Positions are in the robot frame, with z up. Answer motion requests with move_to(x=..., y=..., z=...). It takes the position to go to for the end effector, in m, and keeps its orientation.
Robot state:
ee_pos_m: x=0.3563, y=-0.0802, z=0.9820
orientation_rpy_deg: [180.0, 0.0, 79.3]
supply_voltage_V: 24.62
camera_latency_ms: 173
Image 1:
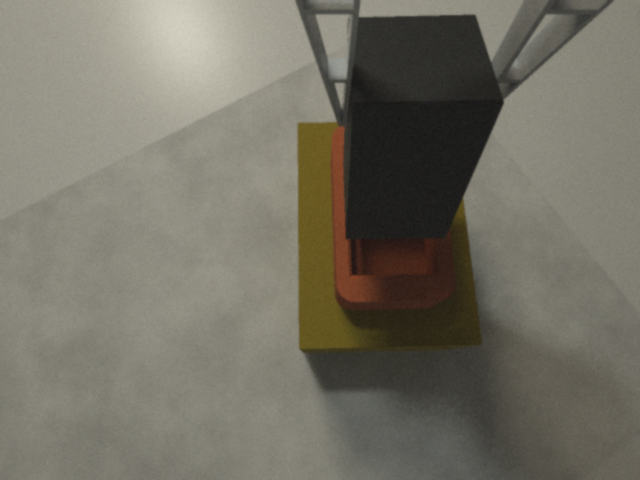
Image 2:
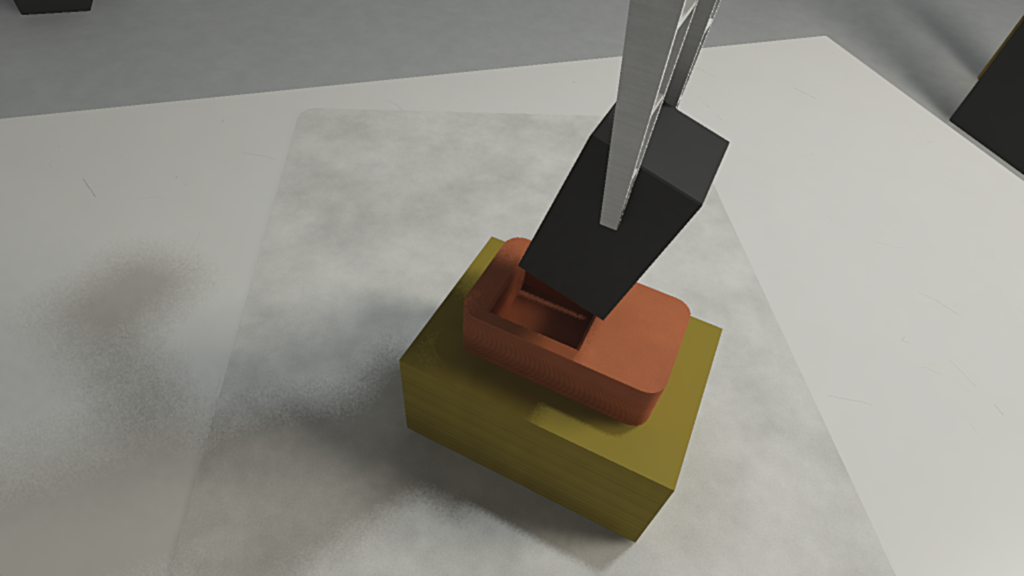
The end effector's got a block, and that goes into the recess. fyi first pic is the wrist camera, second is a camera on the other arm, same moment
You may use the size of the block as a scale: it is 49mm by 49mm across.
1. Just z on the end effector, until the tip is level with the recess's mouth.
move_to(x=0.3563, y=-0.0802, z=0.9549)
